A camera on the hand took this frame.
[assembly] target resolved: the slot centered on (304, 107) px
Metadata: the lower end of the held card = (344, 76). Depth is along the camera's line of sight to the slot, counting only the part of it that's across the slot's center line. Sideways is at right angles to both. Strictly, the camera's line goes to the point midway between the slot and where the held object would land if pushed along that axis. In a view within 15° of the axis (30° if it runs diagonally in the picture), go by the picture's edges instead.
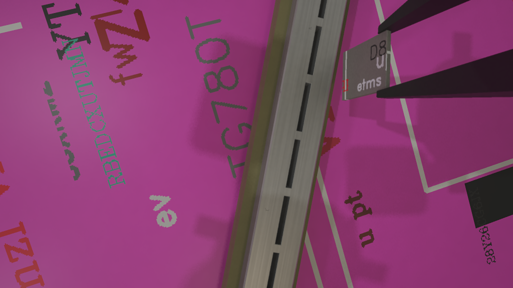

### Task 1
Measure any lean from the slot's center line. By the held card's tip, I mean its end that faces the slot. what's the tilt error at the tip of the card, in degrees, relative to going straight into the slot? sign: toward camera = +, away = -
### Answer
+9°
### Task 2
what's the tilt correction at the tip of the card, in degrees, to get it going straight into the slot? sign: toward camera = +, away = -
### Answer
-9°
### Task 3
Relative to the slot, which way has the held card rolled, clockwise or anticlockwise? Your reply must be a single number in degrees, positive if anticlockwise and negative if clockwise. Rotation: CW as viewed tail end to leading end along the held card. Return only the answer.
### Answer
9
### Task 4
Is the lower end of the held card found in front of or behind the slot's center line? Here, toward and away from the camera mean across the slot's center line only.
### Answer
behind
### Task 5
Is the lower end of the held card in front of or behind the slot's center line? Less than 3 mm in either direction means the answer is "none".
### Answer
behind
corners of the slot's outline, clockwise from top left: (305, 82), (311, 83), (302, 131), (296, 130)
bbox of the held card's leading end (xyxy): [341, 52, 346, 100]
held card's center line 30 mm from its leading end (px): (385, 61)
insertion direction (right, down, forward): [-0.14, -0.03, 0.99]
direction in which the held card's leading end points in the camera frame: [-0.28, 0.00, 0.96]
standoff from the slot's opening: 4 mm
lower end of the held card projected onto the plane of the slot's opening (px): (341, 78)
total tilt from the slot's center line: 9°
